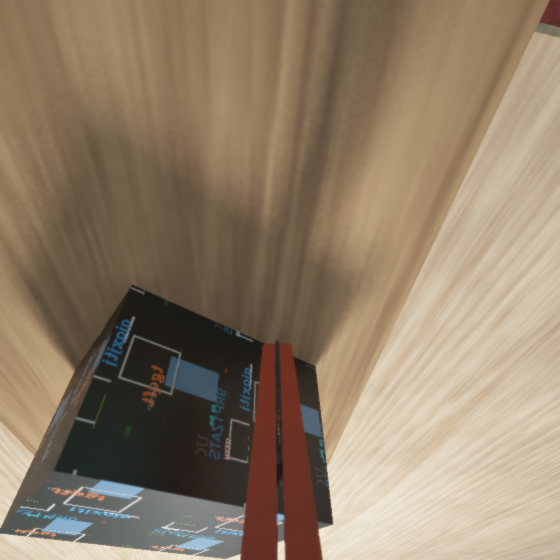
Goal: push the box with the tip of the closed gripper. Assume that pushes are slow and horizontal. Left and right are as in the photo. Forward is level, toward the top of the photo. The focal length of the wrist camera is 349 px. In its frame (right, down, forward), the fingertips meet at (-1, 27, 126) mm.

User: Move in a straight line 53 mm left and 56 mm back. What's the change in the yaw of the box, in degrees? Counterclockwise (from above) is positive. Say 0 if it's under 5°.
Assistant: 18

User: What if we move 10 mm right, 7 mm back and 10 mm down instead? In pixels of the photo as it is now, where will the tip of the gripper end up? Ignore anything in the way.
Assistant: (301, 342)

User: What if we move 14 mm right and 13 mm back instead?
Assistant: (313, 374)

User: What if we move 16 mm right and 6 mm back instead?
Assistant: (321, 364)

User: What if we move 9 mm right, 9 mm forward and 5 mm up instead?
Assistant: (303, 350)

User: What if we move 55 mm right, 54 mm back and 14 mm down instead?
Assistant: (388, 392)

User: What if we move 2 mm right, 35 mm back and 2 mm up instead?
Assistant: (283, 407)

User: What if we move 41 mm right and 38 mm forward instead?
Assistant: (418, 276)
